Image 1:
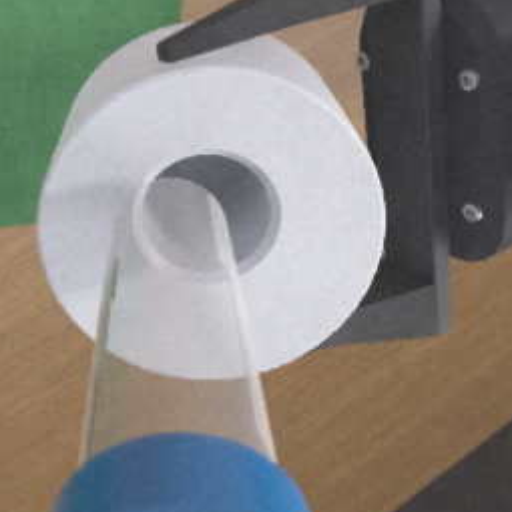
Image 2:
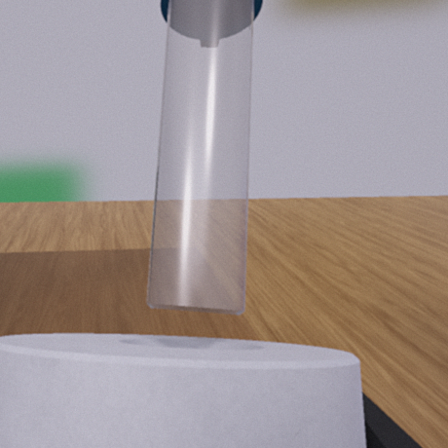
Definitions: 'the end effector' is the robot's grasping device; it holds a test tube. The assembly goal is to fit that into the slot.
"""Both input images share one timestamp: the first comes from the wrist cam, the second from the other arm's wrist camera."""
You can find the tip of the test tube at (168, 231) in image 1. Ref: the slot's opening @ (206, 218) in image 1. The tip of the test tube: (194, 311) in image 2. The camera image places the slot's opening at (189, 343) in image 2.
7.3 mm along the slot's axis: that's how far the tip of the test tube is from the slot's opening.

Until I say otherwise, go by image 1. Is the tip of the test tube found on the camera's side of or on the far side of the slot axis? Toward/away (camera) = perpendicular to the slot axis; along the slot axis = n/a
camera's side
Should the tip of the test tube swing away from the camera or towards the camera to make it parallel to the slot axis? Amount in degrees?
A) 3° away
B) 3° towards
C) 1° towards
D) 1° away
B
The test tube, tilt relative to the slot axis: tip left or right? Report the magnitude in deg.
left, 1°
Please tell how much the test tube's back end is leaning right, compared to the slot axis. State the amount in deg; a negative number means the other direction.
+1
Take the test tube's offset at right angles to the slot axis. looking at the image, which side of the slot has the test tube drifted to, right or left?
left
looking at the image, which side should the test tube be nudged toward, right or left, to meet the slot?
right
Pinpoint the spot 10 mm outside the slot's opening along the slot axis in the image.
(208, 239)
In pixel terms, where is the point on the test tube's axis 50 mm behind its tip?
(173, 359)
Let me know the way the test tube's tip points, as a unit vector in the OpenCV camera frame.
[0.02, -0.40, 0.92]
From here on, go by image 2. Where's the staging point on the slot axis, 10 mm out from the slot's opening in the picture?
(190, 298)
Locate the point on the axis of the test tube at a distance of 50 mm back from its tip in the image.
(204, 125)
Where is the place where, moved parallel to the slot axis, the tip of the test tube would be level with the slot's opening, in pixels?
(194, 341)
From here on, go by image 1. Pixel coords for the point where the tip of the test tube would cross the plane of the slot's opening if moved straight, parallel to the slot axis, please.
(168, 216)
